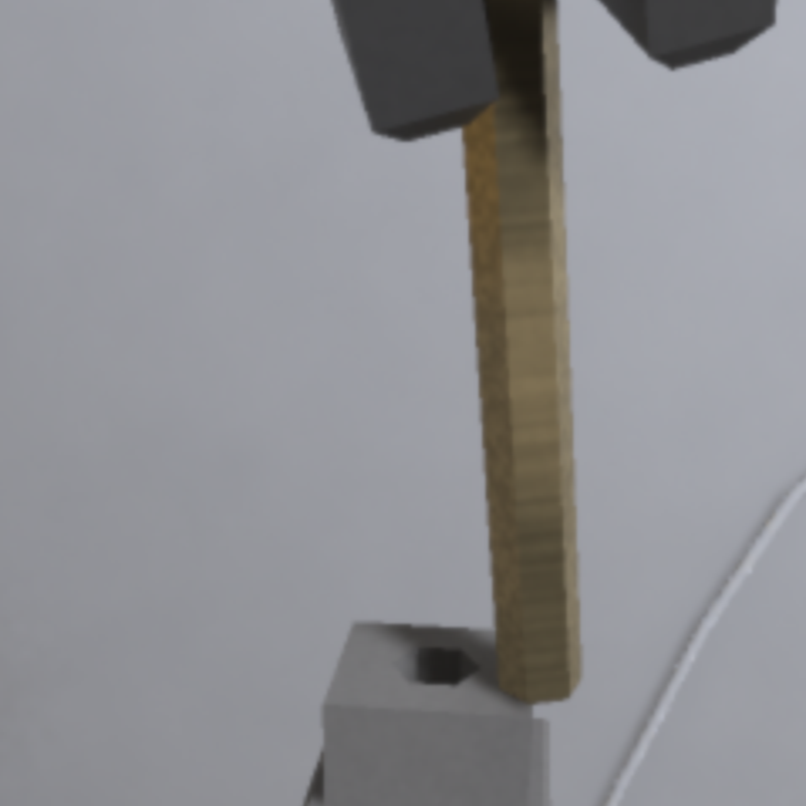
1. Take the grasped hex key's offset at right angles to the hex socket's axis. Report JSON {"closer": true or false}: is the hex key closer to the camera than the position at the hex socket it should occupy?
{"closer": true}
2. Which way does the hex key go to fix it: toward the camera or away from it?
Away from the camera, 3 mm.
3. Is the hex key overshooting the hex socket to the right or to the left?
right
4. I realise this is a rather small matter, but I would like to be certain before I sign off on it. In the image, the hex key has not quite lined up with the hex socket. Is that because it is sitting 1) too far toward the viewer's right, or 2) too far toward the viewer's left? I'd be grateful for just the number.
1
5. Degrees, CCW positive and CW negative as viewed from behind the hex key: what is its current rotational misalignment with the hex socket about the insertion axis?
12°
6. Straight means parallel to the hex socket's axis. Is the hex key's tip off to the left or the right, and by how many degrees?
The right, 6°
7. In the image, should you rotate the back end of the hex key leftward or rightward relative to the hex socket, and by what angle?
Rightward, 6°
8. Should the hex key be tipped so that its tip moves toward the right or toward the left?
Its tip should move toward the left.
